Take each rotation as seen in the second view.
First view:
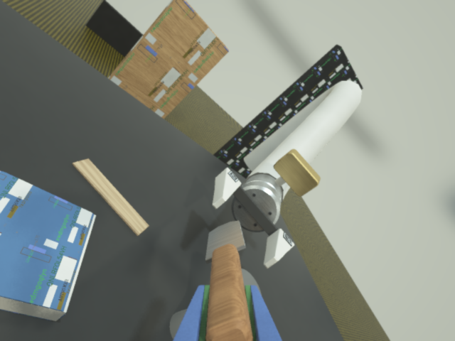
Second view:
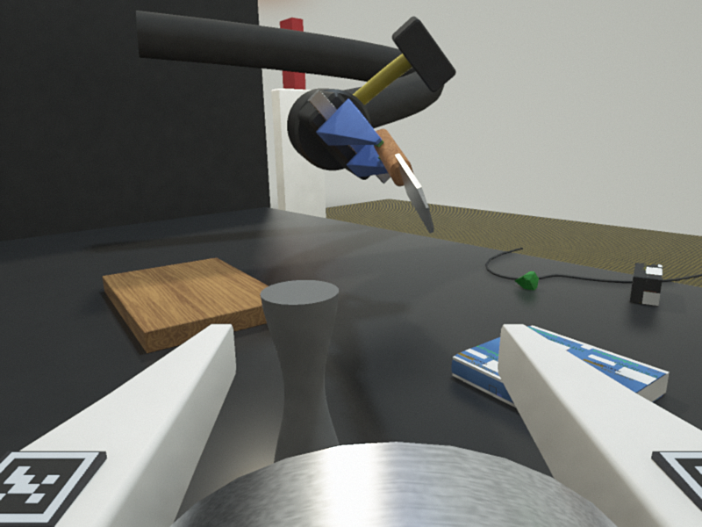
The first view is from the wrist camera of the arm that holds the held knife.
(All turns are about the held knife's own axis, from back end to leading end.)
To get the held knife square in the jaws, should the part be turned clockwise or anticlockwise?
anticlockwise
